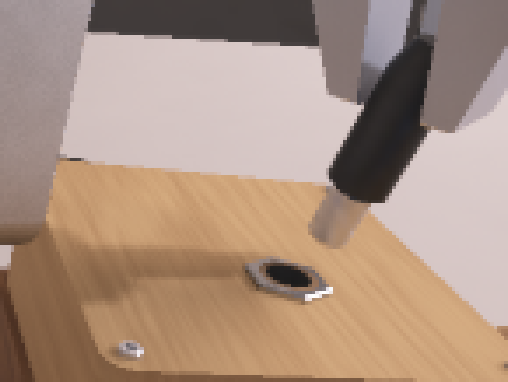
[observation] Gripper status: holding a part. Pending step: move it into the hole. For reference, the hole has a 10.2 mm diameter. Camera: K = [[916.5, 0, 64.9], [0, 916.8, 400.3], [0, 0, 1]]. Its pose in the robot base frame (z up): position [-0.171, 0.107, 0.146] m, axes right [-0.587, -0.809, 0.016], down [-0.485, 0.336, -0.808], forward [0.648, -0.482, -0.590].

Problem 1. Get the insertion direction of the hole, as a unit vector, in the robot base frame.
[0.06, 0.14, -0.99]
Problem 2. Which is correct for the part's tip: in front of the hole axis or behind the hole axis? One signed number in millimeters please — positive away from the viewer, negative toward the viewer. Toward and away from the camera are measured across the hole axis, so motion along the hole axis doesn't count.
13
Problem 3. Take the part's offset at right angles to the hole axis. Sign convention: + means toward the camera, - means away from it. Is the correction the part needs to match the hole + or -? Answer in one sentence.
The correction is +.
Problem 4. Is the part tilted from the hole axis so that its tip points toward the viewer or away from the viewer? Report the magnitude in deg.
3 degrees away
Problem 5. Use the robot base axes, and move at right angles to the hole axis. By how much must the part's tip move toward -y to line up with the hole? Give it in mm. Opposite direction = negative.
-14
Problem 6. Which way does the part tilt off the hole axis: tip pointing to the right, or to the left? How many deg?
10 degrees left
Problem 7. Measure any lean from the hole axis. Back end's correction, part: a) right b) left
b
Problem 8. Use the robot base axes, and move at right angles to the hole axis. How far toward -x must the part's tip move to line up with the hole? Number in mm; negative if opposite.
4
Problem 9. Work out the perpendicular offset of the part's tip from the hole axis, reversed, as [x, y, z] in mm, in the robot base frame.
[-3.7, 13.7, 1.6]
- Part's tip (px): [324, 239]
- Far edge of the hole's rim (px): [291, 267]
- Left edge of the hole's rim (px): [265, 269]
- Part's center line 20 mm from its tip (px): [371, 160]
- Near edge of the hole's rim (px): [285, 285]
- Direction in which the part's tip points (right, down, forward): [-0.31, 0.71, 0.63]
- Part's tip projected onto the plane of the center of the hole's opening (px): [317, 259]
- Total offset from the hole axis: 14 mm
